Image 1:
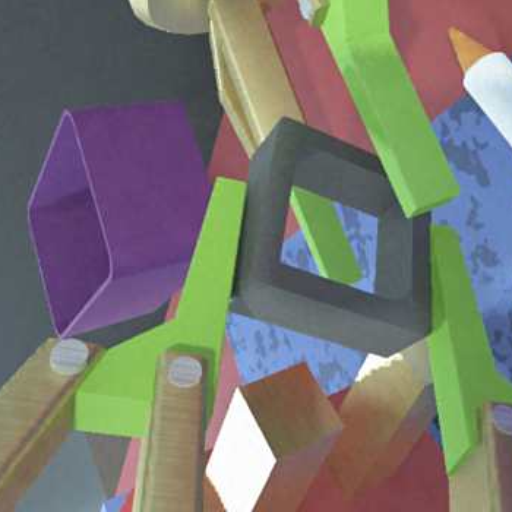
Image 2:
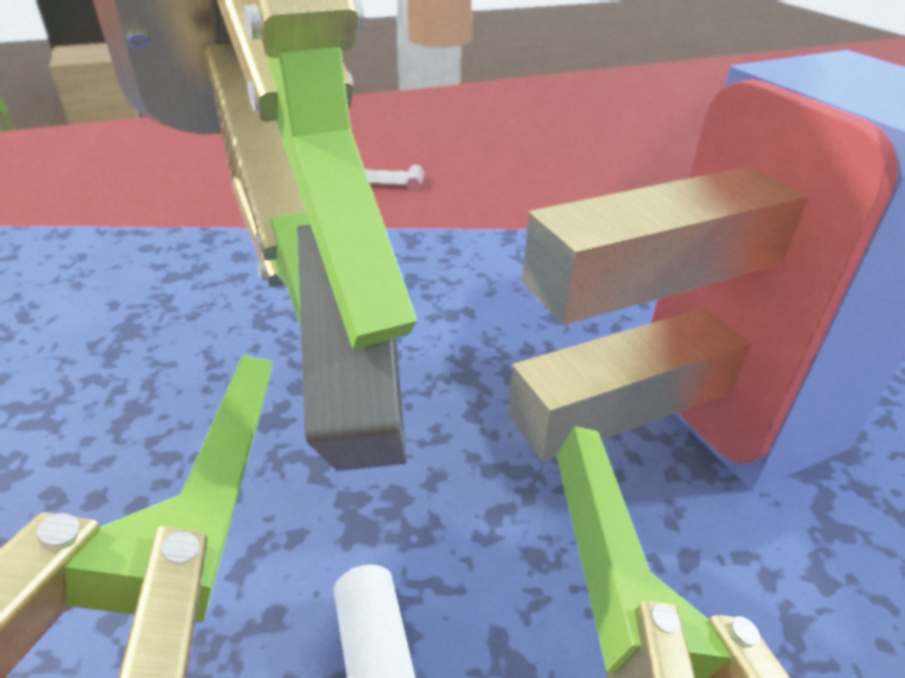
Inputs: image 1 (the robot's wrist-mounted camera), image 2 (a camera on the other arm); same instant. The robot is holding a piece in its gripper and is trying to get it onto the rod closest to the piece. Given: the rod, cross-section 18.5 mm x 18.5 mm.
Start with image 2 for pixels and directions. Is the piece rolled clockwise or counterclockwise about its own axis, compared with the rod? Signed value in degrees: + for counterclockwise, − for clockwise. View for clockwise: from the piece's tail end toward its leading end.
-32

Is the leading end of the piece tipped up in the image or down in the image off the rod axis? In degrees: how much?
Down, 9°

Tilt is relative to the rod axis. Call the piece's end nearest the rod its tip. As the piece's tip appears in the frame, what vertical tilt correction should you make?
Tip tilted up

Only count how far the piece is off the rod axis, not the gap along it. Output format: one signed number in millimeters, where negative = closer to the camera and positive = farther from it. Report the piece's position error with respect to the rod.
-8

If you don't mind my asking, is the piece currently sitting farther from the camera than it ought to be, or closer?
closer

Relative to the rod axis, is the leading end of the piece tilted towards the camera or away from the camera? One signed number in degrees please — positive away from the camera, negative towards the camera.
-17

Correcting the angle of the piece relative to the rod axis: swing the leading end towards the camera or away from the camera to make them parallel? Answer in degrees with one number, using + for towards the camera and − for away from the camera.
-17

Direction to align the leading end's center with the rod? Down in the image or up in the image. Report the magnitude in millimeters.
Up, 9 mm
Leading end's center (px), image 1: x=319, y=251
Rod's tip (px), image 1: x=291, y=407
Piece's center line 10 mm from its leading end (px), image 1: x=343, y=230
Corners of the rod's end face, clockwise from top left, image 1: x=237, y=387, x=304, y=360, x=344, y=426, x=275, y=460
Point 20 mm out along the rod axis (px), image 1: x=315, y=356
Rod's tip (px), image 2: x=546, y=268
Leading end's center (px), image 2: x=395, y=352
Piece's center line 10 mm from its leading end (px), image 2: x=341, y=357
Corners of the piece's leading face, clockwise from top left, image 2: x=381, y=214, x=393, y=298, x=407, y=465, x=399, y=431
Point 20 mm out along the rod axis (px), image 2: x=463, y=288
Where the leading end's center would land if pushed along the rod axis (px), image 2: x=575, y=303
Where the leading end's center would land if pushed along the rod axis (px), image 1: x=273, y=362

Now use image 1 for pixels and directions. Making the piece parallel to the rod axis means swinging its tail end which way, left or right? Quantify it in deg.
Left, 16°

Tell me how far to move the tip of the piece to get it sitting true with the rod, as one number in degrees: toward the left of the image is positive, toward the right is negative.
-16°

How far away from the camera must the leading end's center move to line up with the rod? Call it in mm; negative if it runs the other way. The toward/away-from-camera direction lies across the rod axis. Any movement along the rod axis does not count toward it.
-9
